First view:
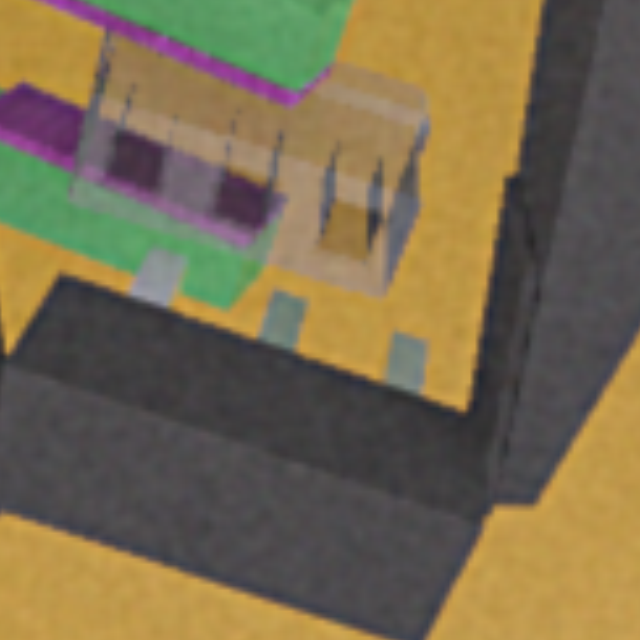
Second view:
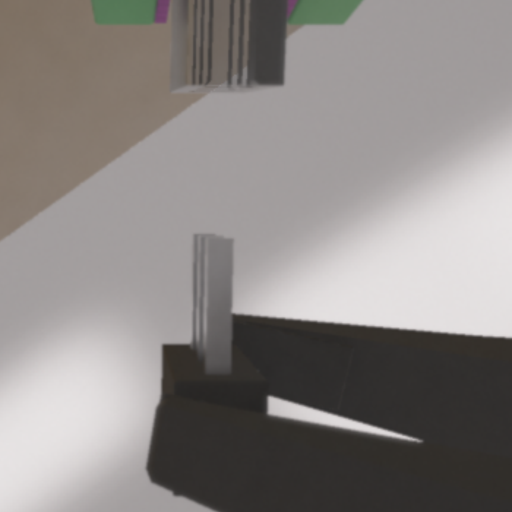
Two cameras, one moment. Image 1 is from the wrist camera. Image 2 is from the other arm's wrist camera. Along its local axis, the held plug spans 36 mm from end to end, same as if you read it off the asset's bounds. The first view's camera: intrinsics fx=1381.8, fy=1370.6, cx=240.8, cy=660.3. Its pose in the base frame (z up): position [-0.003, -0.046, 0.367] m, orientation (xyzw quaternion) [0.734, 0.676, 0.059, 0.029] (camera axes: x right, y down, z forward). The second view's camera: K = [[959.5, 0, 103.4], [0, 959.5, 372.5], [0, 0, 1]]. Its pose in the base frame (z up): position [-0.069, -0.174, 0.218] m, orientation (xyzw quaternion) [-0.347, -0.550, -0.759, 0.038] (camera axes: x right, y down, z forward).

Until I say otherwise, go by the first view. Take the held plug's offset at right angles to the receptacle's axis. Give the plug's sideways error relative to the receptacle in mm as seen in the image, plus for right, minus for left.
+6 mm
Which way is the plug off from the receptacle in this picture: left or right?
right
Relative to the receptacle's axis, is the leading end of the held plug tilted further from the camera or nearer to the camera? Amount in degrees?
further, 1°
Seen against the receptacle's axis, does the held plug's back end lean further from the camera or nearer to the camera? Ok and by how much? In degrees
nearer, 1°
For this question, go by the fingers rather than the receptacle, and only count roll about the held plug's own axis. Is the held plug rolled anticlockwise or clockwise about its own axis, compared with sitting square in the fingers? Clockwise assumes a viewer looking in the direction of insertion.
clockwise
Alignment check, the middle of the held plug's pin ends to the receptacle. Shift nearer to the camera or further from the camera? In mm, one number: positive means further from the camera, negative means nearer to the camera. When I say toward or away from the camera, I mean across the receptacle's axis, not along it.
-1
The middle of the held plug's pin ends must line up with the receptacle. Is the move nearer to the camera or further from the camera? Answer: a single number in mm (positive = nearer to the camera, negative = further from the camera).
1
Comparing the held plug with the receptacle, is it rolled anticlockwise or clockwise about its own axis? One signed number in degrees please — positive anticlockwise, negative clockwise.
0
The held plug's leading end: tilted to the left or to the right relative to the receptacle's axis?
right
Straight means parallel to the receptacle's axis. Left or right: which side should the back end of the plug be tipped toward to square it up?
Right
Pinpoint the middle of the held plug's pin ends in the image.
x=285, y=310
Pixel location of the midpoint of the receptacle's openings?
x=243, y=201
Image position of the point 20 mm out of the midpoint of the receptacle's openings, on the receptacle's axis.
x=228, y=285
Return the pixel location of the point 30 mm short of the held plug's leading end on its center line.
x=234, y=476
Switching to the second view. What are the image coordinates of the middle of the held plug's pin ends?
x=211, y=235
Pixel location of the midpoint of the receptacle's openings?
x=220, y=89
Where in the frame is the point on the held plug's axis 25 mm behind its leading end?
x=208, y=395
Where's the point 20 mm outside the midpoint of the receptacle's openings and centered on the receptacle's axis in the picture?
x=215, y=231
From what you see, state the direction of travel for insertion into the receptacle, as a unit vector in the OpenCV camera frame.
[0.00, -0.97, -0.26]
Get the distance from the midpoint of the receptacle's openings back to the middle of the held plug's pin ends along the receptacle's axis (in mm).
21 mm
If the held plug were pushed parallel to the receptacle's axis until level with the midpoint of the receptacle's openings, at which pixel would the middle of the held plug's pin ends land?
x=215, y=90
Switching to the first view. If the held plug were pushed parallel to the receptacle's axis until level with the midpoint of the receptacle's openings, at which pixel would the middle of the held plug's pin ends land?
x=295, y=218
